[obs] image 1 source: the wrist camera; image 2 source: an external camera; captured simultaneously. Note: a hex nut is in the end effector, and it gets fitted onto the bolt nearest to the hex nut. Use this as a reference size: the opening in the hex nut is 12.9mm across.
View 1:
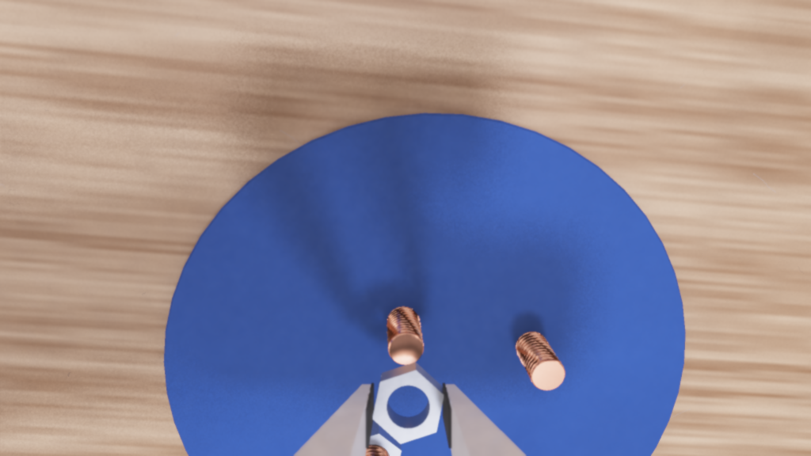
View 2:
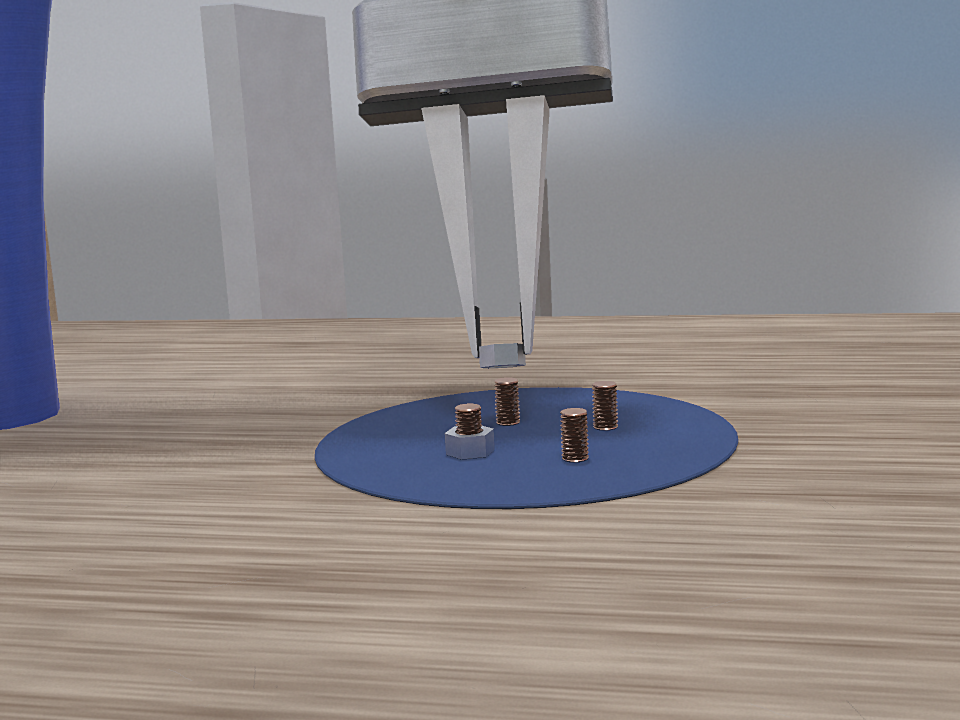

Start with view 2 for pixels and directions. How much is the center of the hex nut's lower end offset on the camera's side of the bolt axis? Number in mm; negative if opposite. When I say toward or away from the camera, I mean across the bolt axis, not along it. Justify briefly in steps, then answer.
View 2: leading end at [503, 366], bolt at [506, 380]
View 1: leading end at [408, 396], bolt at [406, 349]
Let g be the gap along the axis, d the offset away from view 2's camera, and s the offset to the right in view 2
s ≈ -1.2 mm
In view 2 it looks 6.3 mm out along the axis: 0.97 g + 0.23 d = 6.3
In view 1 it looks 14.3 mm out along the axis: 0.48 g - 0.88 d - 0.02 s = 14.3
Solving: g = 9.2 mm, d = -11.2 mm
Answer: 11.2
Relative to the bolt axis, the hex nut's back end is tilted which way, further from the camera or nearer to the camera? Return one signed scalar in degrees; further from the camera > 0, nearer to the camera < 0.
16
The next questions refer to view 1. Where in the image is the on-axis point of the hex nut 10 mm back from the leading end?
[408, 406]
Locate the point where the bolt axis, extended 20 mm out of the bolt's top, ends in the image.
[409, 382]
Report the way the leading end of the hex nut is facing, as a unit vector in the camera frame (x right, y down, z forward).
[0.00, 0.00, 1.00]
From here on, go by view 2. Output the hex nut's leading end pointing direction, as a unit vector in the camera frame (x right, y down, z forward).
[0.06, 1.00, -0.06]
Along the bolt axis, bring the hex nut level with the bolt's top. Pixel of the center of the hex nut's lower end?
[503, 385]
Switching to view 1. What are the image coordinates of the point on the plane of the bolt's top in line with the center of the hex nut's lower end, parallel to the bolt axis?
[406, 380]
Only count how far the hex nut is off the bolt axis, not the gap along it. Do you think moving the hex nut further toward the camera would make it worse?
No
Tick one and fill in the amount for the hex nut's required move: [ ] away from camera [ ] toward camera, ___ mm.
Toward camera, 11.3 mm
